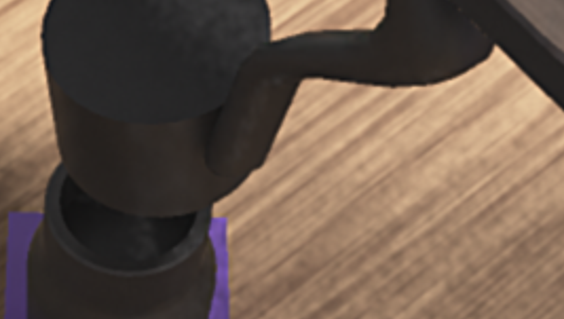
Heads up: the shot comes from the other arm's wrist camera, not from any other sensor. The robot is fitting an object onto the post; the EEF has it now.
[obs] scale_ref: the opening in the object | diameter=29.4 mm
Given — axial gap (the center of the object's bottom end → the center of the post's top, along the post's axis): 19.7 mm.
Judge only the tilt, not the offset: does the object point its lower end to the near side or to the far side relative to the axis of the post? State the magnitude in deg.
far side, 1 deg

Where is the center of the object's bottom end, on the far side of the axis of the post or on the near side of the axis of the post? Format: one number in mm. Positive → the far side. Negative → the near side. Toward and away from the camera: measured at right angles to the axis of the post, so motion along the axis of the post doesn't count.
1.1

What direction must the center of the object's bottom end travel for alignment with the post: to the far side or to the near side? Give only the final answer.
near side

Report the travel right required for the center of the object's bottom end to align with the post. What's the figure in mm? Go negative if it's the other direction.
-3.9

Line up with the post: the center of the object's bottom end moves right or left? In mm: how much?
left, 3.9 mm

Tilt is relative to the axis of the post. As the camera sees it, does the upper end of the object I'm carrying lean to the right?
No
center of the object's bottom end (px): [161, 128]
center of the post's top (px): [128, 201]
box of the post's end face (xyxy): [48, 134, 209, 271]
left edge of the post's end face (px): [48, 192]
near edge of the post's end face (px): [120, 270]
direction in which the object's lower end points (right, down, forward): [0.10, 0.43, 0.90]
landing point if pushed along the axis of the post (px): [152, 198]
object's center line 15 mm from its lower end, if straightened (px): [169, 67]
